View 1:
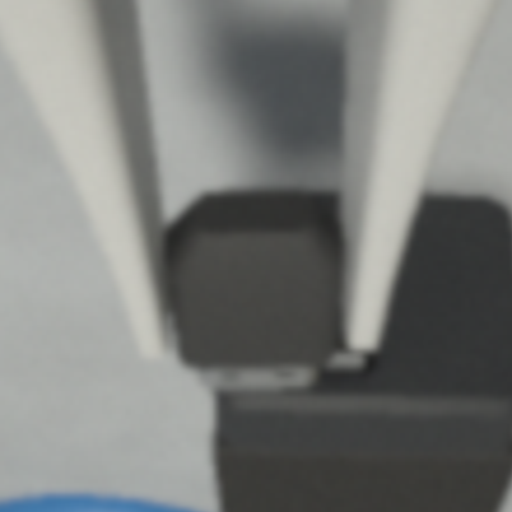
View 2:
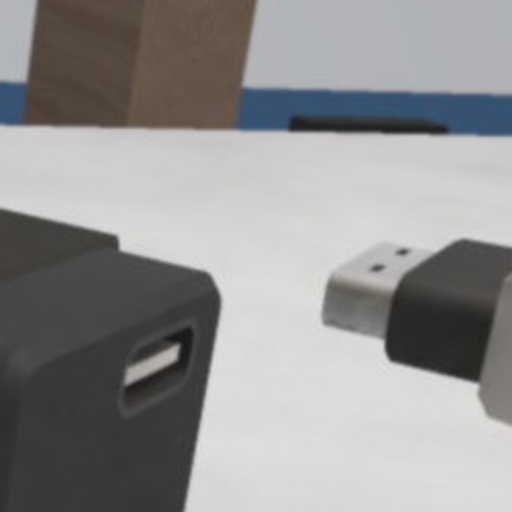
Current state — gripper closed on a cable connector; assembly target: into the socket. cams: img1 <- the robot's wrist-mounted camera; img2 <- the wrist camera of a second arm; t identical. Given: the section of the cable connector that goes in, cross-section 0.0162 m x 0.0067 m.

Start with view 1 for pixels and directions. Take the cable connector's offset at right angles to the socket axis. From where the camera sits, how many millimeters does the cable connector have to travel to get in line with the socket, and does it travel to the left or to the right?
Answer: 9.4 mm, to the right
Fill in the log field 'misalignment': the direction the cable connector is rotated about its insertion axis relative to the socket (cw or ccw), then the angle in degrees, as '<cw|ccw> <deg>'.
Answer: ccw 4
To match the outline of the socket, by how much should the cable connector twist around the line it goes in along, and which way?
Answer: Clockwise, 4°.
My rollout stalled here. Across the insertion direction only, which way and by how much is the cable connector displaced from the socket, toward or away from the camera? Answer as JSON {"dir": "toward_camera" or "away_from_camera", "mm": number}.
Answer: {"dir": "toward_camera", "mm": 12.1}
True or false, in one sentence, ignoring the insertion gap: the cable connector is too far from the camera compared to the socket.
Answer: False, it is not too far from the camera.
